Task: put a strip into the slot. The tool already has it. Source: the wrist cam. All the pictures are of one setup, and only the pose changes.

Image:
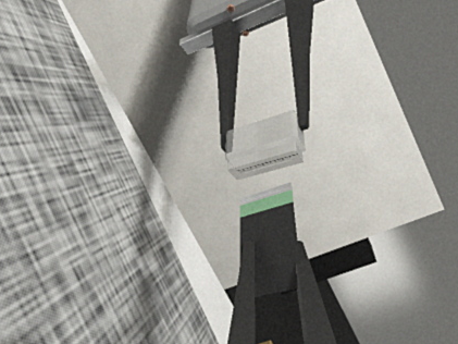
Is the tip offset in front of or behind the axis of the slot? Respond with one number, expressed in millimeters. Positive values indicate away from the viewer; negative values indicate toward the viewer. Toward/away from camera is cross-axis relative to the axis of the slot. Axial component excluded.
0.1
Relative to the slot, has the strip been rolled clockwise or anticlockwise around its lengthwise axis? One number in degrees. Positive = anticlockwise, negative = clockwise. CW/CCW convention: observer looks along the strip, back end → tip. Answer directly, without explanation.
1

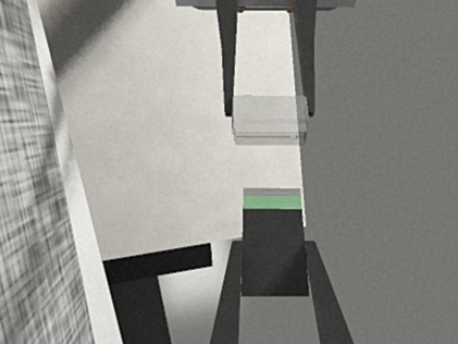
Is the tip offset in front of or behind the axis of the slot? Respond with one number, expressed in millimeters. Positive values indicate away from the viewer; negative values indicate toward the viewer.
0.0
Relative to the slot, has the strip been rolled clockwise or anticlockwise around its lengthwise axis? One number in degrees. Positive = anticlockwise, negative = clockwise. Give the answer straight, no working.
0

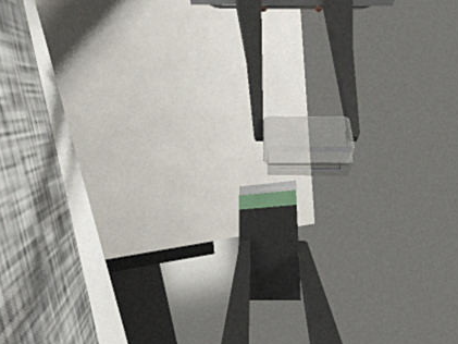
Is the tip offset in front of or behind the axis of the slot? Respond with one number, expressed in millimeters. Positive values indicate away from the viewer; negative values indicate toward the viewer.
4.1
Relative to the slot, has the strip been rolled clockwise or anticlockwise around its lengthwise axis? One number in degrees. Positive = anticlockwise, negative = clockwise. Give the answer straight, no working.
21

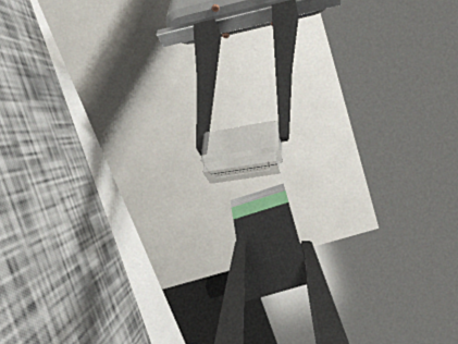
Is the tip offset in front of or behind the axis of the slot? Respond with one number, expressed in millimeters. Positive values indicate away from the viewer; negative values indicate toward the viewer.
0.5
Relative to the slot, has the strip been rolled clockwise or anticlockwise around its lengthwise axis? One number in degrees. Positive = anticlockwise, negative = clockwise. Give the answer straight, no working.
1

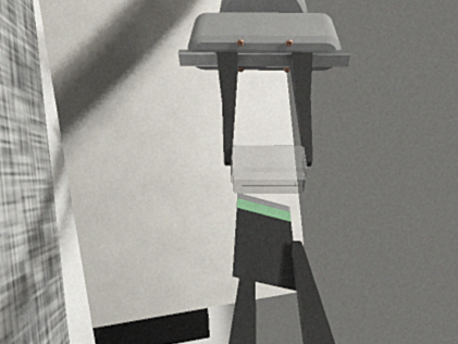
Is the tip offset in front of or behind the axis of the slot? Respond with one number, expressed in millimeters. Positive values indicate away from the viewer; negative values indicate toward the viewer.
-3.7
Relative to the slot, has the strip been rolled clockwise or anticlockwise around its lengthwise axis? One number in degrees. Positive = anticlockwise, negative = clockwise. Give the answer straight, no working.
-19

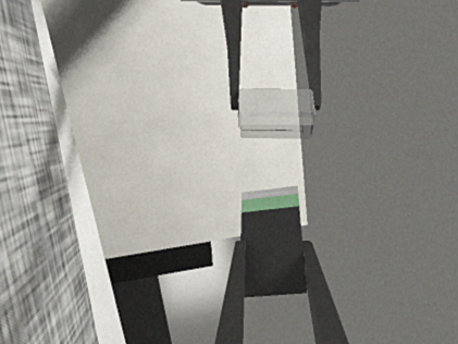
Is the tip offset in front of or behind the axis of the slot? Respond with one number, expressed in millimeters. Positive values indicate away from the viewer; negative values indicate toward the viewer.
2.9
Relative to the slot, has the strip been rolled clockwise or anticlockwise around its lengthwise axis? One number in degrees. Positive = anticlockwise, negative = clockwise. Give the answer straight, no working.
13
